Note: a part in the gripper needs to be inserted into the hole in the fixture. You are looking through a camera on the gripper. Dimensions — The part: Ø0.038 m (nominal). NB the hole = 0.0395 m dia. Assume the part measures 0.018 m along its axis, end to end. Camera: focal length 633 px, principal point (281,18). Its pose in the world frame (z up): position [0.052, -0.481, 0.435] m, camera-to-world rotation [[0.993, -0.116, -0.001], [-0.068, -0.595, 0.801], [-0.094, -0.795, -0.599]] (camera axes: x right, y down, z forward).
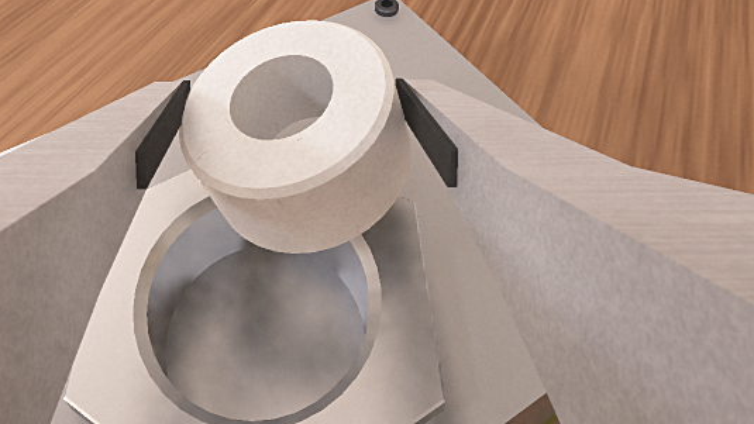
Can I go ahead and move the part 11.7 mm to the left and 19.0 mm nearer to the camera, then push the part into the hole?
Not yet. Tilt the part's tail end 14° to the right, pivoting on its leading end. Then make that move, and push it straight in.

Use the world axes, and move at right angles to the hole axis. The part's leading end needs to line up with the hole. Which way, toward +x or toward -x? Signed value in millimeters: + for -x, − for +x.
11.6

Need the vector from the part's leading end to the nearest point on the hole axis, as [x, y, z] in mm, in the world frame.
[-11.6, -19.0, -1.1]

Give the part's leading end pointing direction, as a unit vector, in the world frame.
[0.21, 0.07, -0.97]
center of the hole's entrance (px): (257,289)
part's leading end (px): (309,156)
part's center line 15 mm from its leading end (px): (286,106)
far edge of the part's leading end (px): (299,83)
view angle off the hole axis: 26°
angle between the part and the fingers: 58°
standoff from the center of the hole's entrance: 11.1 mm
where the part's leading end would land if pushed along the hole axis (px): (310,190)
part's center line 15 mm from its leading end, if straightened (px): (307,103)
